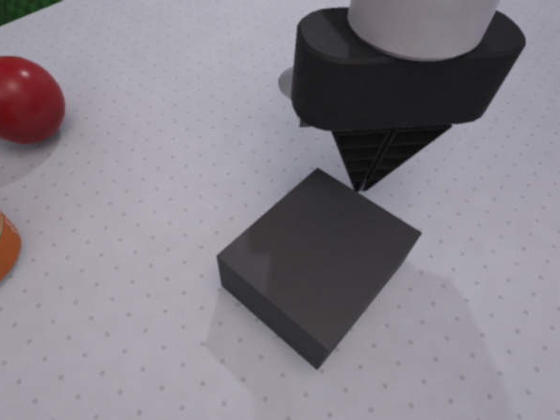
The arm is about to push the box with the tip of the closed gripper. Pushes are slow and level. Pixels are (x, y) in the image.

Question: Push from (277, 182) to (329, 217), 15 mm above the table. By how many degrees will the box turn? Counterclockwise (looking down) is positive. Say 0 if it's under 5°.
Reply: -27
